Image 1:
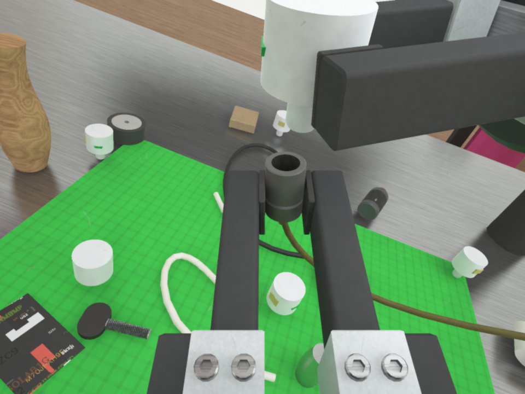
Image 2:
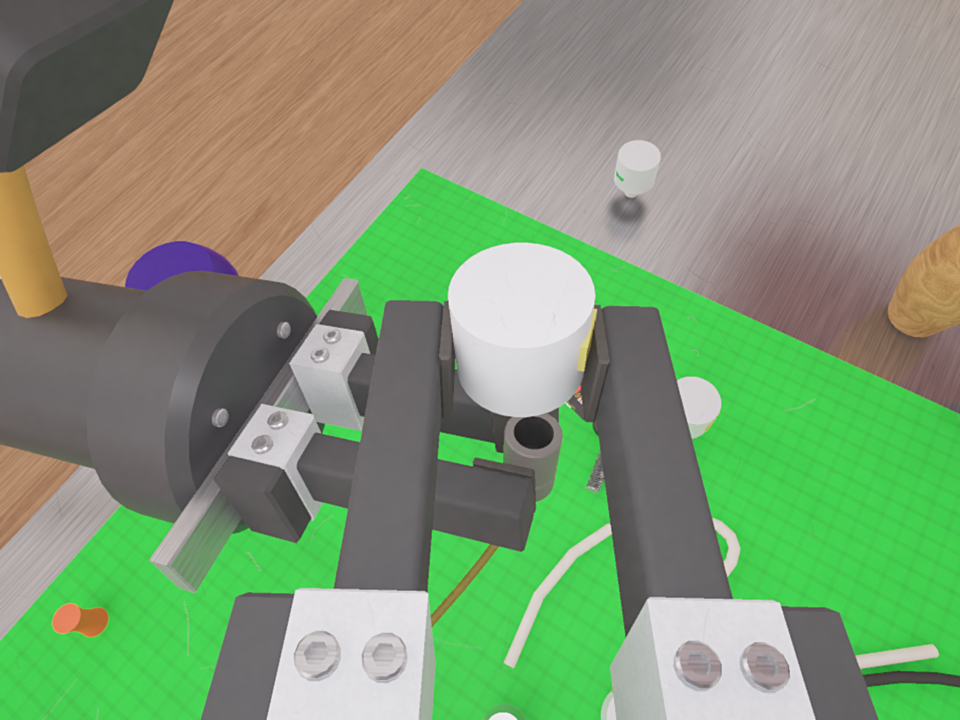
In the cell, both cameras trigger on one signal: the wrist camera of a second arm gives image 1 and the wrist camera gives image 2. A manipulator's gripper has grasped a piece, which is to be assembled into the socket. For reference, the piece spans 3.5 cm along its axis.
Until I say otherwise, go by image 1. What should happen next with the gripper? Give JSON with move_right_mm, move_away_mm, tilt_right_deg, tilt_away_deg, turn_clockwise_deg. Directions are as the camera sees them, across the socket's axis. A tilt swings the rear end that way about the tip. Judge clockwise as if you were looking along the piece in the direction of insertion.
{"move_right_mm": -4.1, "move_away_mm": 3.2, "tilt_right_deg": -4, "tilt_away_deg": 1, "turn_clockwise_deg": 0}
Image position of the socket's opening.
(285, 162)
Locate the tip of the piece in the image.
(300, 125)
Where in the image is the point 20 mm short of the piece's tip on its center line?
(311, 61)
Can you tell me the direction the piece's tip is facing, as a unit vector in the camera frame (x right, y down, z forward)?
[-0.07, 0.73, 0.68]
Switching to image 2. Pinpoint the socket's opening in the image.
(533, 432)
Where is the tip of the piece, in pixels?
(519, 399)
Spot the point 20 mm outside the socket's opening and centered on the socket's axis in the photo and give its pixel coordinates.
(539, 381)
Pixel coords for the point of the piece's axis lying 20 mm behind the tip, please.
(520, 343)
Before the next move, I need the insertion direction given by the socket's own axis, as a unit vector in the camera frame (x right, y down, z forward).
[-0.01, 0.66, 0.75]
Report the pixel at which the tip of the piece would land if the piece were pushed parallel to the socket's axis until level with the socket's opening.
(516, 440)
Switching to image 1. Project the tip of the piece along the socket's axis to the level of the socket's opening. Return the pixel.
(297, 168)
